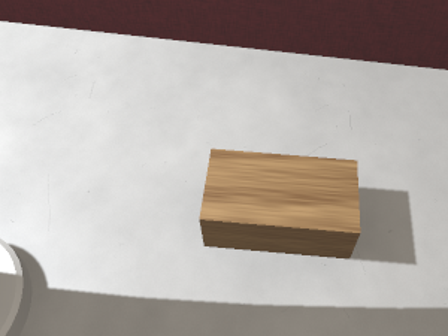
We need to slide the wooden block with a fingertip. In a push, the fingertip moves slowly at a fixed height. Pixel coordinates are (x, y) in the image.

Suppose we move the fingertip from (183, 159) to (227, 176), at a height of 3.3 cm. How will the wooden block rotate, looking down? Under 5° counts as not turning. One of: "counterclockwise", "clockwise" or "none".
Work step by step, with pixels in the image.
In the image, it goes mostly right.
The center of mass is at (280, 203). Projected to the push's height, it's at (280, 196).
The push's line passes through the center of mass.
Pushing right, through the center of mass, slides it with almost no turn.
Answer: none
